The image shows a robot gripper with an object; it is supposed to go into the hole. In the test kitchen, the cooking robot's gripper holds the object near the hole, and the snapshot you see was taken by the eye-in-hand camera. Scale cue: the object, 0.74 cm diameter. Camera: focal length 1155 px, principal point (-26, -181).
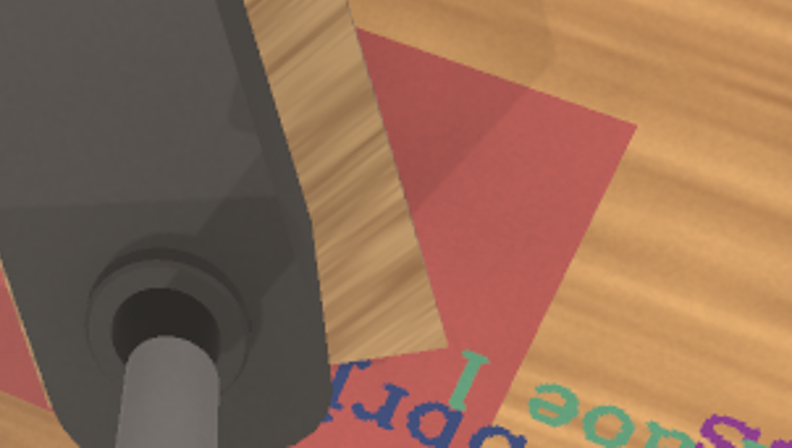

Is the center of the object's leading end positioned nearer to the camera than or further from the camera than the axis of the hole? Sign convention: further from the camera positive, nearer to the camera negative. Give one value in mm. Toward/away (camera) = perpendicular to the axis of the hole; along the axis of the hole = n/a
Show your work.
Tip at (172, 372), hole at (165, 337)
Gap along the axis ≈ 3.1 mm
Pushed straight in, it lands at (173, 349)
Its miss has a component of 10.3 px further from the camera
Scale that way ≈ 10.54 px/mm
Offset = 10.3 / 10.54 = 1.0 mm
Answer: 1.0
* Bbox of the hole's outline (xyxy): [111, 287, 221, 386]
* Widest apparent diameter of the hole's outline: 113 px
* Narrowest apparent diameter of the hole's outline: 95 px
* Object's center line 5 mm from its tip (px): (169, 415)
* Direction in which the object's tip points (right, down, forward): [0.21, -0.20, 0.96]
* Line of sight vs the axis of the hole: 35°
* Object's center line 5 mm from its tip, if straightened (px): (169, 415)
